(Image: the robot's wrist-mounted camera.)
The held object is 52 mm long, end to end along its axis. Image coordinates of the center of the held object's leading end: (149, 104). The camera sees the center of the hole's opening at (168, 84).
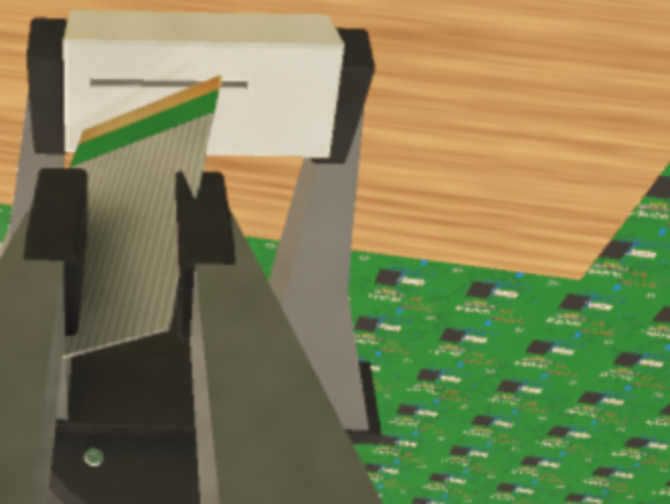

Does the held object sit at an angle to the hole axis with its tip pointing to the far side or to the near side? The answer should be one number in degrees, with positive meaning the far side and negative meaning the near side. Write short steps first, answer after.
Tip at (149, 104)
50 mm back along its center line: (80, 340)
If it were straight, that would be at (153, 279)
The difference has a component of 67.5 px to the far side
At about 7.07 px/mm, that's 67.5 / 7.07 = 9.5 mm
Its tail end leans asin(9.5 / 50) = 11° that way, so its tip points to the near side
Answer: -11
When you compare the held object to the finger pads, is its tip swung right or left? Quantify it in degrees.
Right, 10°
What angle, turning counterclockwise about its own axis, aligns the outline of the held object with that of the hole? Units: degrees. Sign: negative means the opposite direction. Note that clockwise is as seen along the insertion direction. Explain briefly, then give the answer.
Across its tip, its midline runs from (86, 130) to (218, 77)
Matched to the hole, that would run from (73, 97) to (227, 112)
So it's rolled about 31° counterclockwise
Answer: -31
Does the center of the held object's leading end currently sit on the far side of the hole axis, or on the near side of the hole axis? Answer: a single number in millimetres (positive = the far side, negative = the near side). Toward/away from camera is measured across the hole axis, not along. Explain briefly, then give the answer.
Tip at (149, 104), hole at (168, 84)
Gap along the axis ≈ 7.5 mm
Pushed straight in, it lands at (149, 86)
Its miss has a component of 1.9 px to the far side
Scale that way ≈ 5.68 px/mm
Offset = 1.9 / 5.68 = 0.3 mm
Answer: 0.3
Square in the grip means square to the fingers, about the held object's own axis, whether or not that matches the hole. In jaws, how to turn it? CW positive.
+32°
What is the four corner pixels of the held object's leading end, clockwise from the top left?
(85, 129), (217, 75), (219, 78), (87, 132)
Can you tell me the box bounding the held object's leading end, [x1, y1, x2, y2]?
[85, 75, 219, 132]
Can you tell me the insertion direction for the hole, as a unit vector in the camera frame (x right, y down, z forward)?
[0.03, -0.49, 0.87]
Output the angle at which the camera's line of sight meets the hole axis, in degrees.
22°
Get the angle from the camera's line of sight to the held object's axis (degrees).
36°
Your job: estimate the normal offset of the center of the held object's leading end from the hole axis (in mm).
3.2 mm
